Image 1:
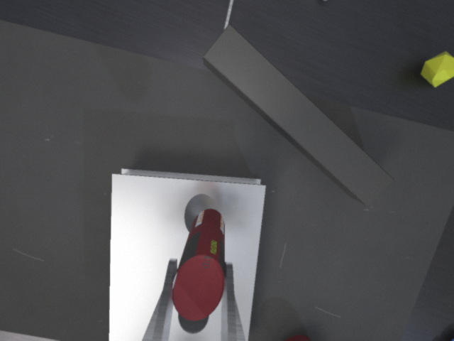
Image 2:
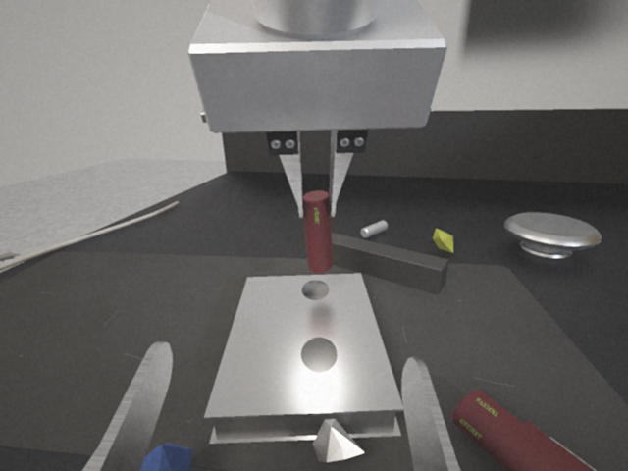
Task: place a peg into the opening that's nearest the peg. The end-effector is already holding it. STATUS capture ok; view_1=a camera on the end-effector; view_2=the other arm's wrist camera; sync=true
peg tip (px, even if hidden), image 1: (207, 230)
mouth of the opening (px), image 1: (201, 216)
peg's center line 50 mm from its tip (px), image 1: (199, 278)
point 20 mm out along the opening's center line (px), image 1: (199, 227)
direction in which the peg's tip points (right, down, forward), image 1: [0.02, -0.17, 0.99]
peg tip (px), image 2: (320, 265)
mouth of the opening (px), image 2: (315, 289)
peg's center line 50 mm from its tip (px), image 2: (316, 205)
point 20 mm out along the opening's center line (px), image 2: (314, 268)
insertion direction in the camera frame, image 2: [0.02, 0.92, 0.39]
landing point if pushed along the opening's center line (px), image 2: (321, 289)
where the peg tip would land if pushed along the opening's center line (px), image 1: (208, 217)
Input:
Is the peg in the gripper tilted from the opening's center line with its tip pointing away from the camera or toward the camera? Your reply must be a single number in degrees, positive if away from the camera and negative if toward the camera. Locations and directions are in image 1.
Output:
0
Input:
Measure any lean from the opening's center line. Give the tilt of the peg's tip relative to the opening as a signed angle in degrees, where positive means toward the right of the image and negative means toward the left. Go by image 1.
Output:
+3°
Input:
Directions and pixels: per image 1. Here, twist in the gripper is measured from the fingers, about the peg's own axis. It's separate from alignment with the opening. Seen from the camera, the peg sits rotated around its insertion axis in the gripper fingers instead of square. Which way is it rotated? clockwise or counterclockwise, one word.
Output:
clockwise
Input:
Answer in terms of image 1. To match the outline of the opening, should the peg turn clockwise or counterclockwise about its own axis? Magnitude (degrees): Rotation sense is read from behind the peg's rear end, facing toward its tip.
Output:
counterclockwise, 10 degrees
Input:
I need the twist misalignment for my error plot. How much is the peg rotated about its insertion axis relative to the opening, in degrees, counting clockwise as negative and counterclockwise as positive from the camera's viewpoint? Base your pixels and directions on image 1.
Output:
-10°
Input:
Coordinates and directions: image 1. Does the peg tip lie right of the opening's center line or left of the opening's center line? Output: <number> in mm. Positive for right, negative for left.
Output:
4.8
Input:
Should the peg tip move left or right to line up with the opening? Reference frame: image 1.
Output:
left
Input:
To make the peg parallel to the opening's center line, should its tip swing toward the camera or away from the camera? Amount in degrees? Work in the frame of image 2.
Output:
0 degrees
